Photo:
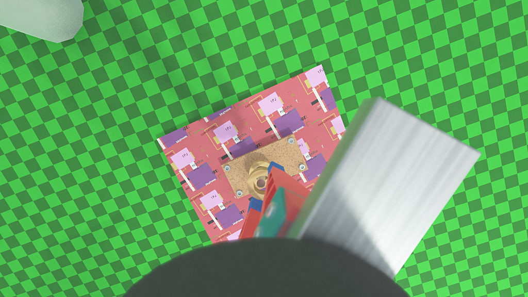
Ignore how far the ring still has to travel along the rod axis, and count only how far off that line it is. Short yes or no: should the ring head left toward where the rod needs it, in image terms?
Yes
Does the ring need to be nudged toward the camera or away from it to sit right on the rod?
Away from it
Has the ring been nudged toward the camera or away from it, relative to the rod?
Toward it
